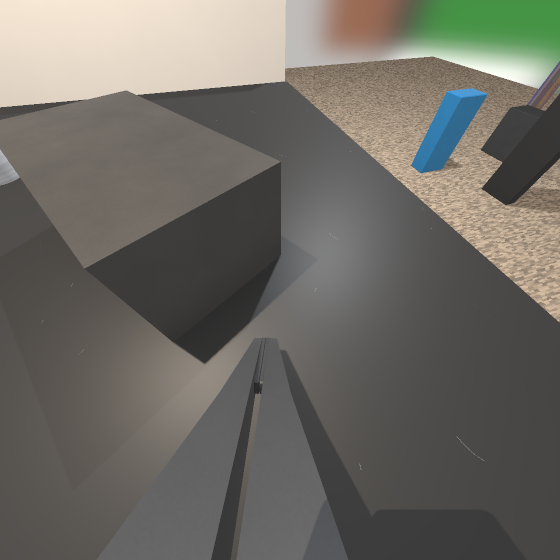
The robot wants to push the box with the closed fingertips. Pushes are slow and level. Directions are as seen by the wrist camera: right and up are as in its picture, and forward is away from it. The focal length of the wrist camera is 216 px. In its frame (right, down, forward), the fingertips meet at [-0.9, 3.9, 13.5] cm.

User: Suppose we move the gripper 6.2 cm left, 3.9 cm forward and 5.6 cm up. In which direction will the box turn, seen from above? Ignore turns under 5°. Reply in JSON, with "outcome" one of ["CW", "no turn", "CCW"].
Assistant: {"outcome": "no turn"}

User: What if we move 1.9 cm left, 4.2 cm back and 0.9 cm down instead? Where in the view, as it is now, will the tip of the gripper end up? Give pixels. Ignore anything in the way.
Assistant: [215, 390]

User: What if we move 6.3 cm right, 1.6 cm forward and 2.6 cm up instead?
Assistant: [357, 298]

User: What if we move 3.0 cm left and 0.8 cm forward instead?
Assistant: [222, 338]
